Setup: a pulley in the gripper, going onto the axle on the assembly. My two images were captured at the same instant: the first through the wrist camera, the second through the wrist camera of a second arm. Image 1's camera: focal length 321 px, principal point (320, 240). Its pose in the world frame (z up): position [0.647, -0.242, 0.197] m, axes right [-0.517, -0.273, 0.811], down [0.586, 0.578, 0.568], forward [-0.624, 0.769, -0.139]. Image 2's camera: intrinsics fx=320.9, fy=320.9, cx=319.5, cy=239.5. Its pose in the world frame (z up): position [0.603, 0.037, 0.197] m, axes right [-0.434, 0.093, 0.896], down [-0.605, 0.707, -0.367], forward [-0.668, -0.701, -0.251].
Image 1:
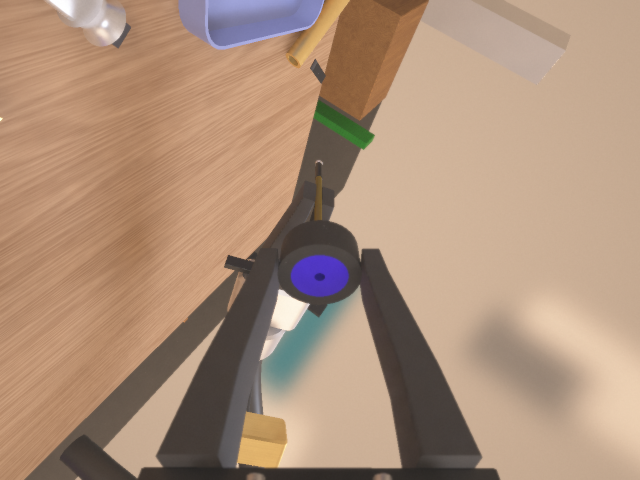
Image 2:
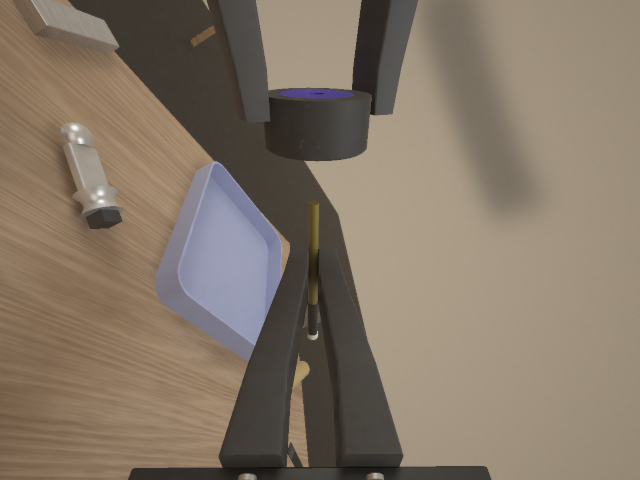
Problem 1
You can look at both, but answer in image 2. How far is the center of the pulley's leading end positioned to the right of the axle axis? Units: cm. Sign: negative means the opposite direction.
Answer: 0.09

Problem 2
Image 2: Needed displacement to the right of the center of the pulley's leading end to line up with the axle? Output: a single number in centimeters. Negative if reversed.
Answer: -0.09

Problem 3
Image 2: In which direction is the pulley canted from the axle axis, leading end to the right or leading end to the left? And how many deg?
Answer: 0°

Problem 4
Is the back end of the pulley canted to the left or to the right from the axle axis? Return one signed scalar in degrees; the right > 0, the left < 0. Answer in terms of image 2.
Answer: 0
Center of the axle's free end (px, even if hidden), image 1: (318, 224)
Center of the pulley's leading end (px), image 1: (319, 250)
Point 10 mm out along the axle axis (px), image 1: (318, 233)
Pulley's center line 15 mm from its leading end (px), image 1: (319, 268)
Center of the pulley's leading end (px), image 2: (316, 146)
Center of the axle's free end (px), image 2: (313, 202)
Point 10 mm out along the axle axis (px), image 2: (313, 183)
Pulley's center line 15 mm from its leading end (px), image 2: (316, 110)
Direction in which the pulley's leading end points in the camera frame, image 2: [-0.02, 0.86, 0.51]
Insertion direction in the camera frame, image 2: [-0.02, 0.86, 0.51]
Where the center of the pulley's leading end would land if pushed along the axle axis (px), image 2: (315, 202)
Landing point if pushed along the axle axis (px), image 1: (319, 224)
